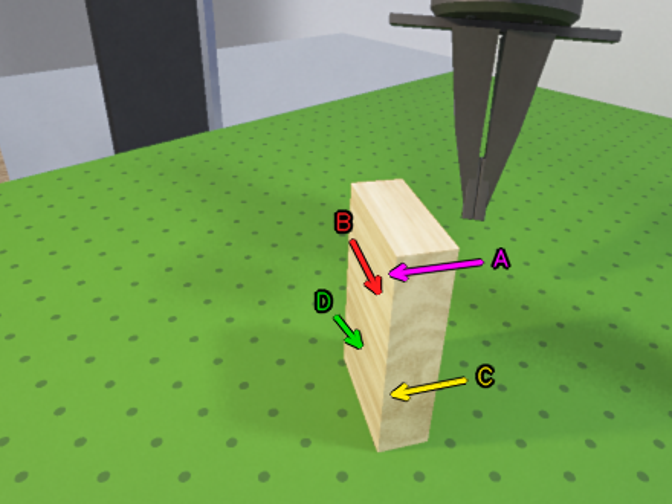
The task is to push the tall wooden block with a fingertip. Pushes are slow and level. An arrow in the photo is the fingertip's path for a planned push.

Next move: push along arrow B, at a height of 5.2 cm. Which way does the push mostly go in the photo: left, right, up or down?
down

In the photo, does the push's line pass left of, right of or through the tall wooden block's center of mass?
Through it

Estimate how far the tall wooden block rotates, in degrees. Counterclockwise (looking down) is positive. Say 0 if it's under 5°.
0
